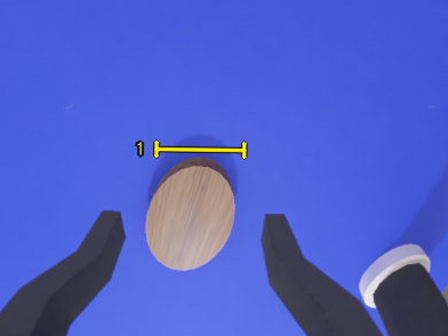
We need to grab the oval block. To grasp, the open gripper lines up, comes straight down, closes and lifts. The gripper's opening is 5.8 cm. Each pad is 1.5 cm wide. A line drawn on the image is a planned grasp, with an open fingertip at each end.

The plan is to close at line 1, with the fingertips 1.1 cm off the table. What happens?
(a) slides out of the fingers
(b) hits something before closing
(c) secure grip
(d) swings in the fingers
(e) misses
e
